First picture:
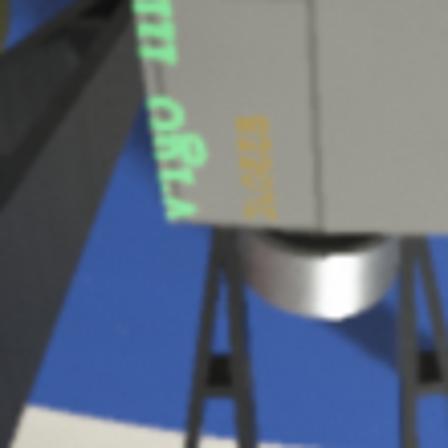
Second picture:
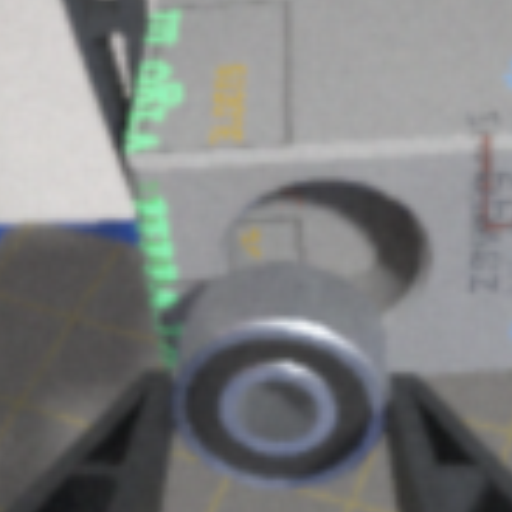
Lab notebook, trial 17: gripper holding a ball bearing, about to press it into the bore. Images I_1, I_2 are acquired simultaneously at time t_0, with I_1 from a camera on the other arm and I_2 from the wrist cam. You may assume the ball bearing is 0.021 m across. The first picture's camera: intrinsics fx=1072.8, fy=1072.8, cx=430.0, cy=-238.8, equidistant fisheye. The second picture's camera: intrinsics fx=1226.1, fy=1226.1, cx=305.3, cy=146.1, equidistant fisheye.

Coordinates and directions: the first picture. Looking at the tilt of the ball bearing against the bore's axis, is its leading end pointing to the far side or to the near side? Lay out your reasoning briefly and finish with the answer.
Leading end at (320,205)
10 mm back along its center line: (318,261)
If it were straight, that would be at (323,255)
The difference has a component of 6.5 px to the near side
At about 5.49 px/mm, that's 6.5 / 5.49 = 1.2 mm
Its back end leans asin(1.2 / 10) = 7° that way, so its leading end points to the far side
So: far side
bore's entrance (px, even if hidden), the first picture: (354,146)
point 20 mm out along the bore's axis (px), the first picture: (356,253)
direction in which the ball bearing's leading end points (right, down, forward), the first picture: [0.08, -0.96, -0.26]
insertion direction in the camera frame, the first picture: [0.03, -0.92, -0.38]
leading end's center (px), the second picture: (284,347)
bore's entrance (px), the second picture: (324,265)
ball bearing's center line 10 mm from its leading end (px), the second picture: (277,409)
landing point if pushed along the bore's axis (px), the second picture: (284,273)
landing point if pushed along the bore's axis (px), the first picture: (317,141)
